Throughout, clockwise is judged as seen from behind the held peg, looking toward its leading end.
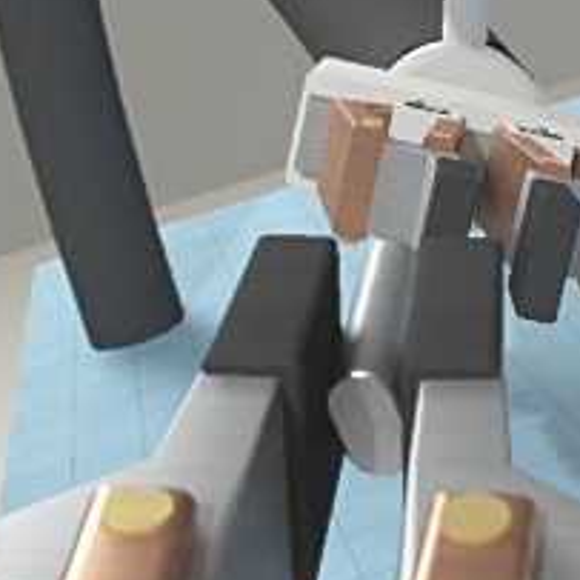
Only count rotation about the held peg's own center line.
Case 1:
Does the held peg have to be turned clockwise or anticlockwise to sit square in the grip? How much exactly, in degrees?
Clockwise, 20°
